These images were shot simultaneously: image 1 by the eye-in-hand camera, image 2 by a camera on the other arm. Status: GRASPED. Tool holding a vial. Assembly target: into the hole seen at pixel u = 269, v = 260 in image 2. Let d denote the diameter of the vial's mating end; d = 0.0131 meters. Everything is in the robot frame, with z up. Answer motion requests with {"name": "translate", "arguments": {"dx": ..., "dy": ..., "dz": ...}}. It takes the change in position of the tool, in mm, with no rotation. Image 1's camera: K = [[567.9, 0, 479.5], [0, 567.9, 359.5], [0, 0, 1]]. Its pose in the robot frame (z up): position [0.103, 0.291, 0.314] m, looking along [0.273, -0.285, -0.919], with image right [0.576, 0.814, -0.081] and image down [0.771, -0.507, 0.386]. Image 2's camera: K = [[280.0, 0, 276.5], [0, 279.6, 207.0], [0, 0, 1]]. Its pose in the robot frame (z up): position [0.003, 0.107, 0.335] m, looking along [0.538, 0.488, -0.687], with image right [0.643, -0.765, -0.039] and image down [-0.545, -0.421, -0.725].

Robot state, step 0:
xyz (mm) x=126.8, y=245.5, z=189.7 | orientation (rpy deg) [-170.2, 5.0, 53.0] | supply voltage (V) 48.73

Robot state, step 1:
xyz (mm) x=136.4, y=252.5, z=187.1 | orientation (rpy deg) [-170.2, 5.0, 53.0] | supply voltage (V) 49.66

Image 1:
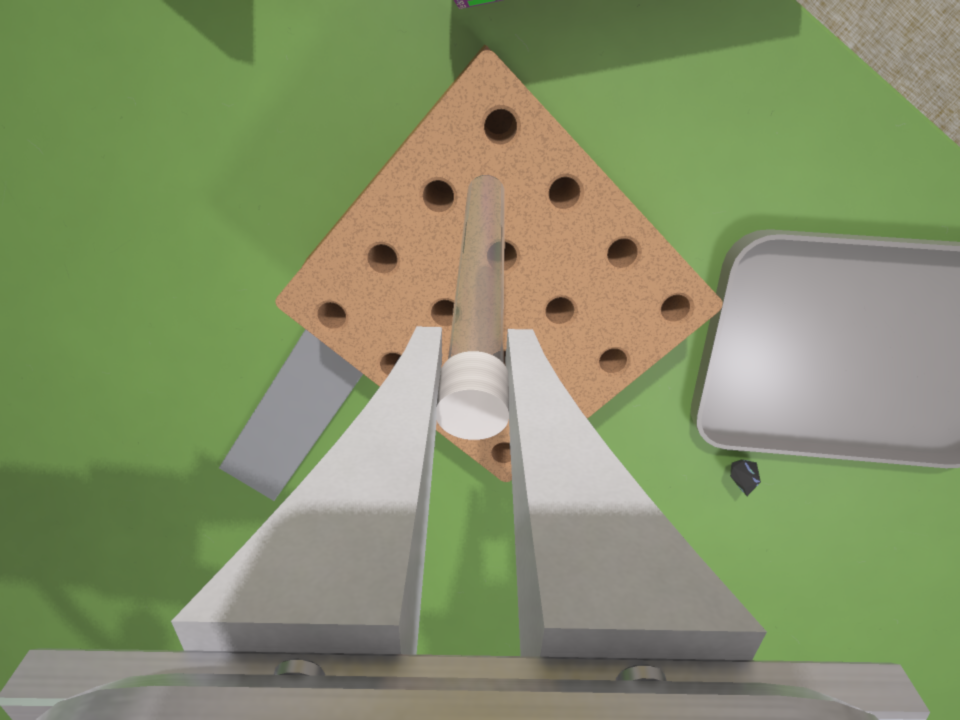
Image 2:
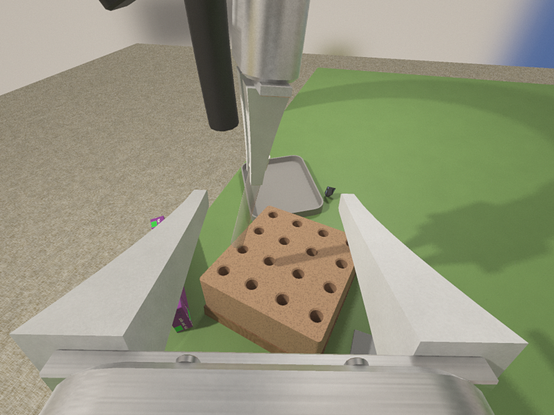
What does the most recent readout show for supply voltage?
49.66 V
